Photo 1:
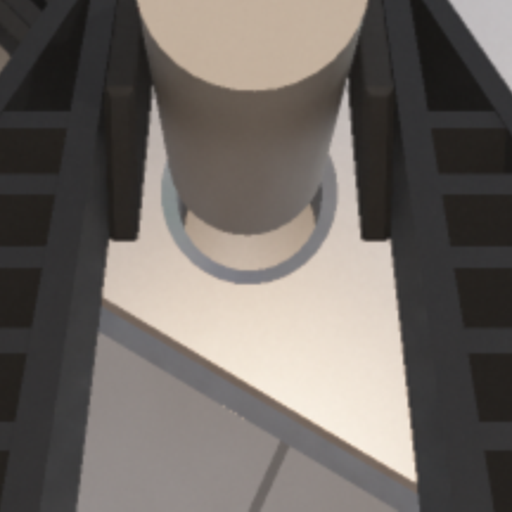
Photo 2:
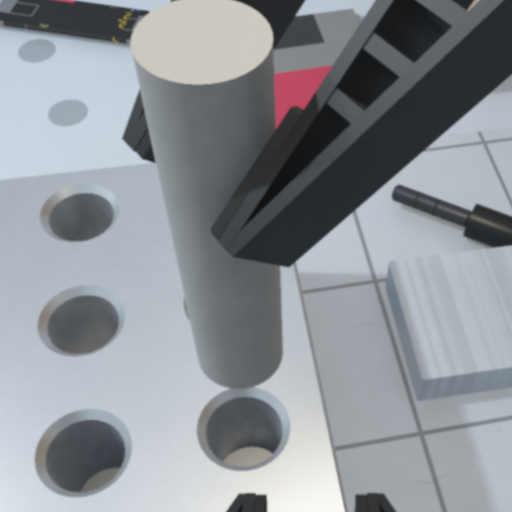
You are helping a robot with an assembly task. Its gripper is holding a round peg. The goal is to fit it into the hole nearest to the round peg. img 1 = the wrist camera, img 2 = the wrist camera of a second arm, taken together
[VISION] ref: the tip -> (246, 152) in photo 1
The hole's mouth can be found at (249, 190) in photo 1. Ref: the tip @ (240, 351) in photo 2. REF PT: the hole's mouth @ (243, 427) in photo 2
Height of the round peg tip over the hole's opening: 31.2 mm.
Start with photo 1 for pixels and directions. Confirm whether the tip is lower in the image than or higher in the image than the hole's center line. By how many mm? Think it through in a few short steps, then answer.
Tip at (246, 152), hole at (249, 190)
Gap along the axis ≈ 31.2 mm
Pushed straight in, it lands at (248, 203)
Its miss has a component of 12.9 px toward the bottom of the picture
Scale that way ≈ 8.79 px/mm
Offset = 12.9 / 8.79 = 1.5 mm
So: Lower, 1.5 mm
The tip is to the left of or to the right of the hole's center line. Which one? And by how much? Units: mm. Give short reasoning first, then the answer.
Tip at (246, 152), hole at (249, 190)
Gap along the axis ≈ 31.2 mm
Pushed straight in, it lands at (248, 203)
Its miss has a component of 1.3 px left
Scale that way ≈ 8.43 px/mm
Offset = 1.3 / 8.43 = 0.2 mm
So: Left, 0.2 mm
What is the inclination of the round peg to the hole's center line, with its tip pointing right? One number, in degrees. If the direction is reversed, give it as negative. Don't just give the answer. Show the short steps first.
Tip at (246, 152)
50 mm back along its center line: (250, 32)
If it were straight, that would be at (243, 27)
The difference has a component of 6.7 px right
At about 12.93 px/mm, that's 6.7 / 12.93 = 0.5 mm
Its top leans asin(0.5 / 50) = 1° that way, so its tip points left
So: -1
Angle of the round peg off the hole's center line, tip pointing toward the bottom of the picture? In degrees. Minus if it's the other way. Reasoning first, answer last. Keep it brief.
Tip at (246, 152)
50 mm back along its center line: (250, 32)
If it were straight, that would be at (243, 27)
The difference has a component of 5.3 px toward the bottom of the picture
At about 12.9 px/mm, that's 5.3 / 12.9 = 0.4 mm
Its top leans asin(0.4 / 50) = 0° that way
So: 0
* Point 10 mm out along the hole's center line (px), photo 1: (249, 175)
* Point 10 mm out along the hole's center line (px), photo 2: (240, 406)
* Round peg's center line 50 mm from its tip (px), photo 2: (216, 152)
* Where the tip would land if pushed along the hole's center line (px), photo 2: (249, 424)
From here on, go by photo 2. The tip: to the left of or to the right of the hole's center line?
Right
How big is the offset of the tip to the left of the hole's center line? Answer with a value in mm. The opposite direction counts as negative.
-1.4
